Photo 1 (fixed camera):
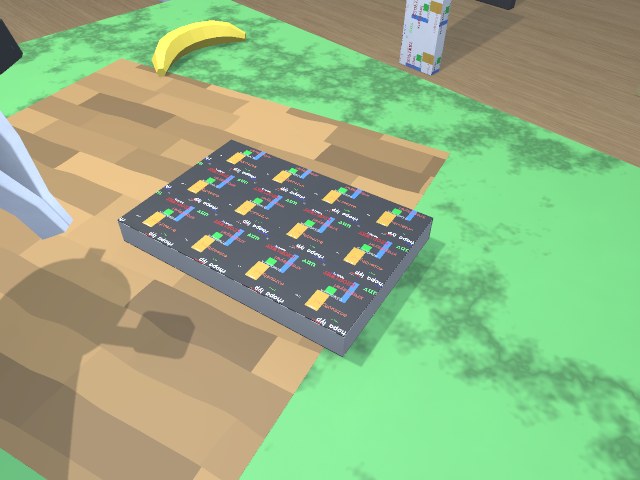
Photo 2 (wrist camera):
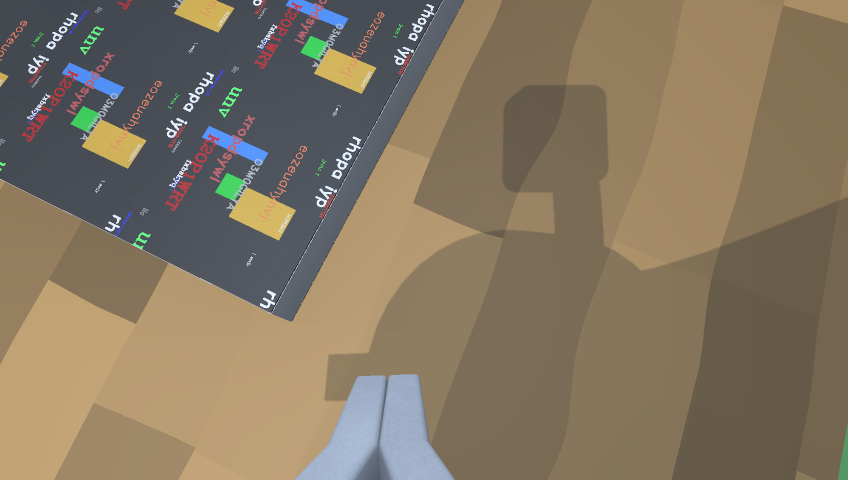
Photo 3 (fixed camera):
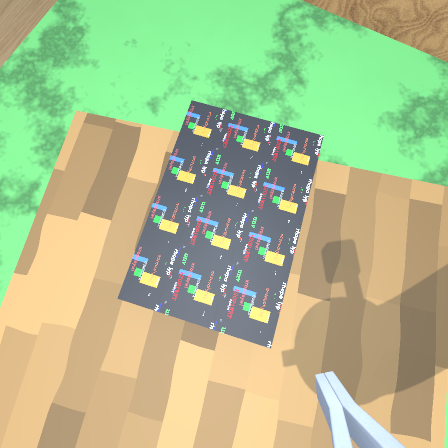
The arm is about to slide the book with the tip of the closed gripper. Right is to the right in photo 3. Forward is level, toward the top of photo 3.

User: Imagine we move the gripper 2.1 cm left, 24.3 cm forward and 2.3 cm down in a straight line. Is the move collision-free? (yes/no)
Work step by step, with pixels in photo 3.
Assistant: Path of the gripper's tip: (325, 384) to (279, 128)
Height above the table: 4.1 cm to 1.8 cm
After 12.9 cm, a finger hits the book at (297, 242).
Answer: no
